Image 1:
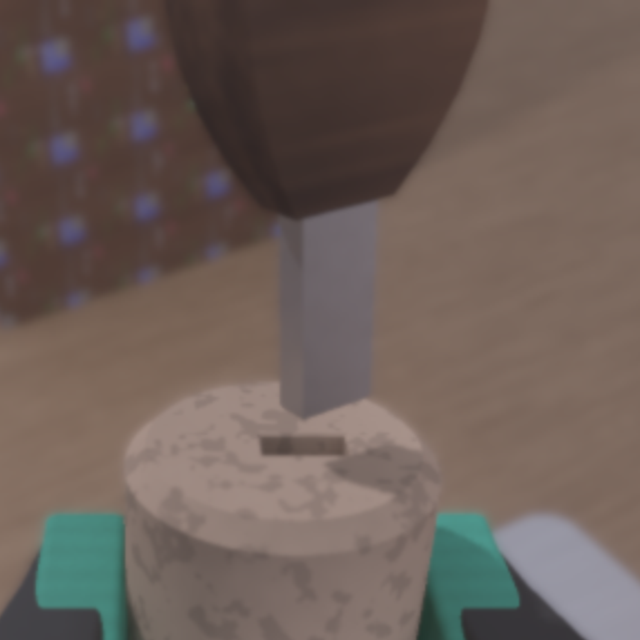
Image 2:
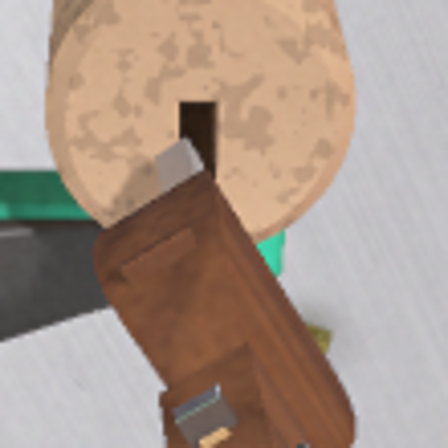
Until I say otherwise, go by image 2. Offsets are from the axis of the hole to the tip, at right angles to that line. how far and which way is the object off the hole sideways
0.7 mm left
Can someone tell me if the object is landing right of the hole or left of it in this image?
It's landing left of it.
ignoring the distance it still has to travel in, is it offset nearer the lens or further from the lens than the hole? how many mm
further from the lens, 1.1 mm
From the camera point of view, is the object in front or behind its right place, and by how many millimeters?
Behind, 1.1 mm
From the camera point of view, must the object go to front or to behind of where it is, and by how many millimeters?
To front, 1.1 mm
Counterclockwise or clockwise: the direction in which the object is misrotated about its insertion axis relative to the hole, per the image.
counterclockwise
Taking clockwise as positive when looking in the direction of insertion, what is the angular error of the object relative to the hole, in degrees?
-31°
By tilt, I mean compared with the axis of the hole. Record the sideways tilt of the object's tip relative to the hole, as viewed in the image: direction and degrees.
Left, 3°
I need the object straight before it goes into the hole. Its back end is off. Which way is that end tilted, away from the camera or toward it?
Toward the camera.
